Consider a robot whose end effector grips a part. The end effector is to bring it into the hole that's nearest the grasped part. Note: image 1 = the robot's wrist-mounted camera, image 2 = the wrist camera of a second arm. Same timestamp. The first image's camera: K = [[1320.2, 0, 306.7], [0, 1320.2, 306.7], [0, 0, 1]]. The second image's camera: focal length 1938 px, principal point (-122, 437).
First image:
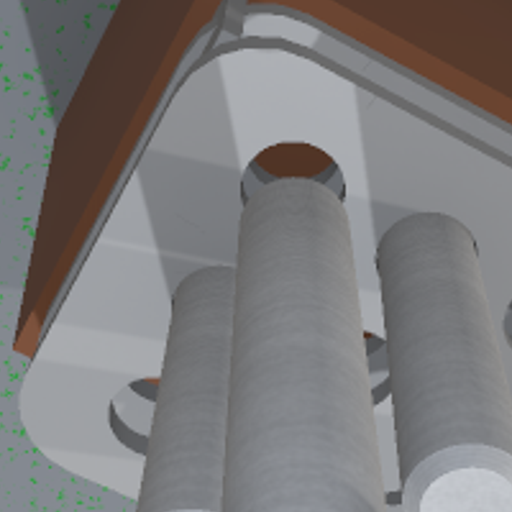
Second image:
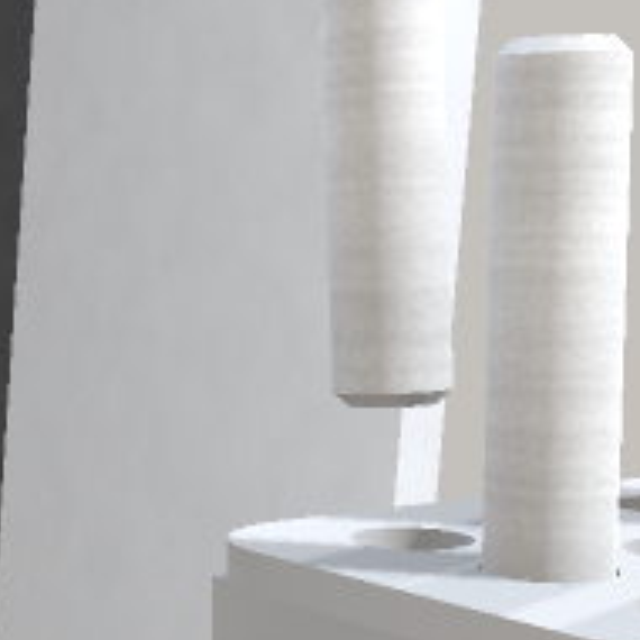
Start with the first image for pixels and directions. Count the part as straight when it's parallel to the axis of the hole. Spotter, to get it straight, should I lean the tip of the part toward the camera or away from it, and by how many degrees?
Toward the camera, 3°

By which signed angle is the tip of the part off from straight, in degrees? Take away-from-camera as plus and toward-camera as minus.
+3°

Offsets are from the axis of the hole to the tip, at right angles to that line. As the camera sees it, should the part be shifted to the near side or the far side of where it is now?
the far side

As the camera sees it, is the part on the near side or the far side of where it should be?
the near side
